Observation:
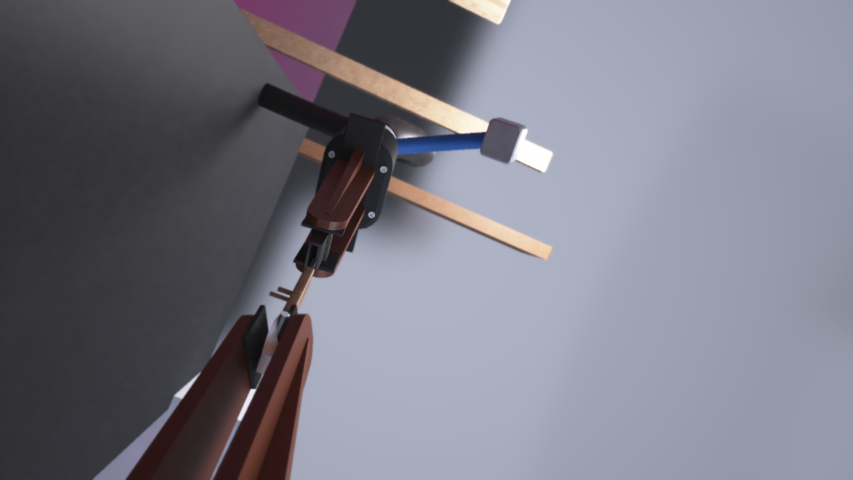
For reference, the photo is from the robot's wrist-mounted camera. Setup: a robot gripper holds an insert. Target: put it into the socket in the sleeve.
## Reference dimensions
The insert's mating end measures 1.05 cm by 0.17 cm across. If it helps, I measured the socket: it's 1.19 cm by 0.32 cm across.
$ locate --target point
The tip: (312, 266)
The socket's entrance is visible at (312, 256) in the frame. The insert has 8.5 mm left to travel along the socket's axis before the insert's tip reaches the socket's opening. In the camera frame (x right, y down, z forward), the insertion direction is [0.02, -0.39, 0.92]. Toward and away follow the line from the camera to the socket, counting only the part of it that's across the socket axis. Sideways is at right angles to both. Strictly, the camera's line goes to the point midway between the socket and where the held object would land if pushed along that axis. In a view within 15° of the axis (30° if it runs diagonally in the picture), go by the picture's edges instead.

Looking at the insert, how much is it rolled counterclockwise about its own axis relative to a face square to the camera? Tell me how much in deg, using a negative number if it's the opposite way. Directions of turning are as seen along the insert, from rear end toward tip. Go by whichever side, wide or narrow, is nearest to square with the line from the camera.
+5
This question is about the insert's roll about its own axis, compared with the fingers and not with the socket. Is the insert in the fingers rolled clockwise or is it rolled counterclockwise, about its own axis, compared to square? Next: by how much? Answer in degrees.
Clockwise, 23 degrees
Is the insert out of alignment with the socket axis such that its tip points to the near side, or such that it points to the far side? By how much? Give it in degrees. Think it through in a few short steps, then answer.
Tip at (312, 266)
50 mm back along its center line: (283, 325)
If it were straight, that would be at (281, 327)
The difference has a component of 2.3 px to the near side
At about 2.3 px/mm, that's 2.3 / 2.3 = 1.0 mm
Its rear end leans asin(1.0 / 50) = 1° that way, so its tip points to the far side
Answer: Far side, 1 degree
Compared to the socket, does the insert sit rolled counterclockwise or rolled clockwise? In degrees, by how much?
Clockwise, 6 degrees
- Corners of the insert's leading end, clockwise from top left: (313, 257), (316, 258), (311, 274), (308, 273)
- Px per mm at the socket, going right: 2.2
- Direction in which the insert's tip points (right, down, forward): [0.00, -0.38, 0.92]
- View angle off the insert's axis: 28 degrees
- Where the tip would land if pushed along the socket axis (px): (316, 258)
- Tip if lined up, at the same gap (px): (308, 264)
